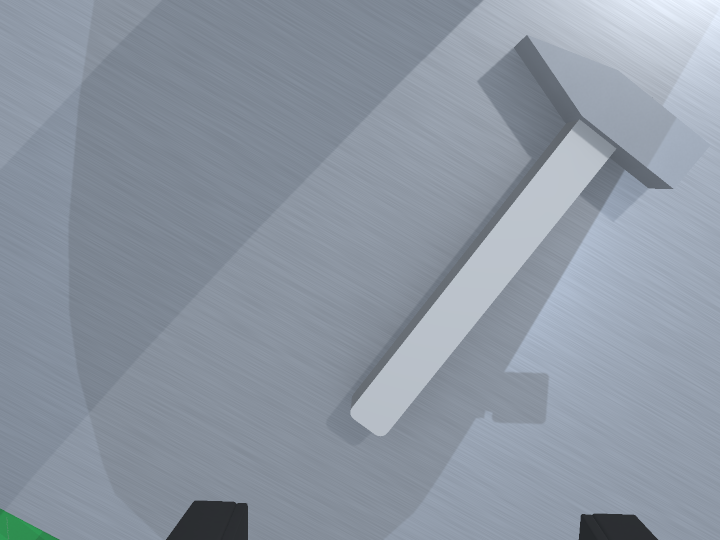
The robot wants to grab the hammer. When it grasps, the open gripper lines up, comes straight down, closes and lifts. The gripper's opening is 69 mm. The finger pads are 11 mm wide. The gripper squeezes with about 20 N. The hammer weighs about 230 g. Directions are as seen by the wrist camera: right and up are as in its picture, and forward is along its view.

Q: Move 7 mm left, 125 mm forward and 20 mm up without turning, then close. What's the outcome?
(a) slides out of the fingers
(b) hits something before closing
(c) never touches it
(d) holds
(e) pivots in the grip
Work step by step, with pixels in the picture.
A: Open fingertips: [288, 349] and [450, 353]
Their height above the table: 8 mm
Way in: a finger hits the hammer at [454, 346].
Answer: b

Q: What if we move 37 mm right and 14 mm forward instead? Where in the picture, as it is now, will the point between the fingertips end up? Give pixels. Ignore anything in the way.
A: [565, 504]

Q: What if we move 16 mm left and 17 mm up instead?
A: [333, 449]
